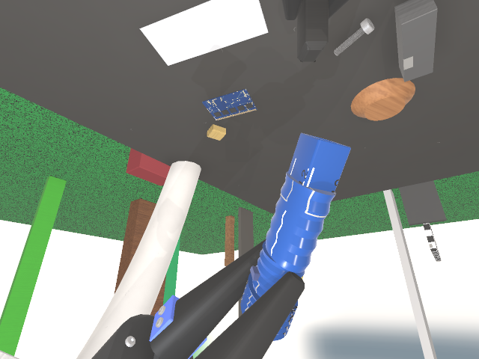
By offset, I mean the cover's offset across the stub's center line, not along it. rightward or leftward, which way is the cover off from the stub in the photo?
rightward
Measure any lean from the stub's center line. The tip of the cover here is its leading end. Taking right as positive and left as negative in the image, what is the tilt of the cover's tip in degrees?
18.3°
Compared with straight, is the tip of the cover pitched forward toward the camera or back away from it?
The tip is pitched forward toward the camera.
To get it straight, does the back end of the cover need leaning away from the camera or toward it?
Toward the camera
